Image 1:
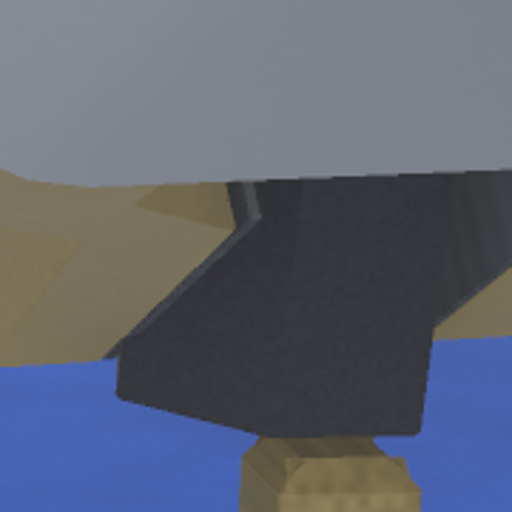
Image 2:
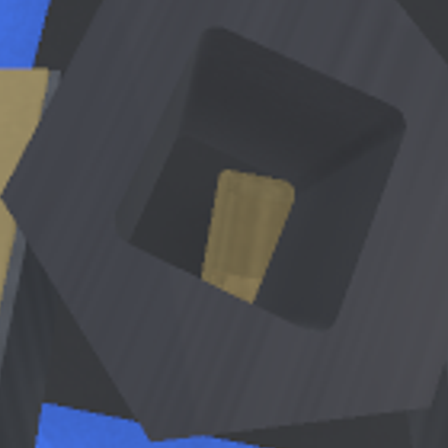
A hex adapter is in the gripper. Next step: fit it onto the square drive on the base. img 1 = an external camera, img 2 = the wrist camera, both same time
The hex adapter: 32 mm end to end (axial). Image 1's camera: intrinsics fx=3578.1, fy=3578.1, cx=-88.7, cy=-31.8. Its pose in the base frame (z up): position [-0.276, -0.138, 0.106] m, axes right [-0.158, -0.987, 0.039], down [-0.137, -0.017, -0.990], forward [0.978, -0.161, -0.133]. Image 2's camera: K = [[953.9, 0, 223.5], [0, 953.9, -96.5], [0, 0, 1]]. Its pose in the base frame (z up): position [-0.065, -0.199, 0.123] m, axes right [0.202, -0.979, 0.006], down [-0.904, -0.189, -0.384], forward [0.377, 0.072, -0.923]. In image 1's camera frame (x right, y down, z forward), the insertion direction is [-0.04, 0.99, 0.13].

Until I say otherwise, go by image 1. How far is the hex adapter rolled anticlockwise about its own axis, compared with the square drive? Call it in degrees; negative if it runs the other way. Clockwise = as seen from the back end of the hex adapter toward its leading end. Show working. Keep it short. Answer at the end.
Across its leading end, its midline runs from [115, 380] to [412, 416]
Matched to the square drive, that would run from [119, 388] to [405, 407]
So it's rolled about 14° clockwise
Final answer: -14
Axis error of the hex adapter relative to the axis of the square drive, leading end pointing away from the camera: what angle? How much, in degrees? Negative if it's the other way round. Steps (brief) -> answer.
Leading end at [263, 398]
10 mm back along its center line: [283, 245]
If it were straight, that would be at [272, 244]
The difference has a component of 0.9 px further from the camera
At about 3.22 px/mm, that's 0.9 / 3.22 = 0.3 mm
Its back end leans asin(0.3 / 10) = 2° that way, so its leading end points nearer to the camera
Final answer: -2
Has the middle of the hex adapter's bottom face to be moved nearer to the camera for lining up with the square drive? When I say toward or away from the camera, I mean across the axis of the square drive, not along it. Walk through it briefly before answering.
Leading end at [263, 398], square drive at [331, 444]
Gap along the axis ≈ 3.0 mm
Pushed straight on, it lands at [261, 444]
Its miss has a component of 4.5 px nearer to the camera
Scale that way ≈ 4.04 px/mm
Offset = 4.5 / 4.04 = 1.1 mm
Final answer: No
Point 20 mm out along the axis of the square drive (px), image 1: [349, 137]
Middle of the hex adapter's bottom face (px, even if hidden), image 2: [211, 222]
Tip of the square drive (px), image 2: [270, 240]
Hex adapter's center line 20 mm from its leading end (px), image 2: [237, 197]
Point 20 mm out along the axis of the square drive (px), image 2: [288, 219]
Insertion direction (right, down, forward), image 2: [-0.01, 0.38, 0.92]
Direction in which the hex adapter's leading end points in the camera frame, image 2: [-0.08, 0.37, 0.92]
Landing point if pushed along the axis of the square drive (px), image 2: [212, 225]
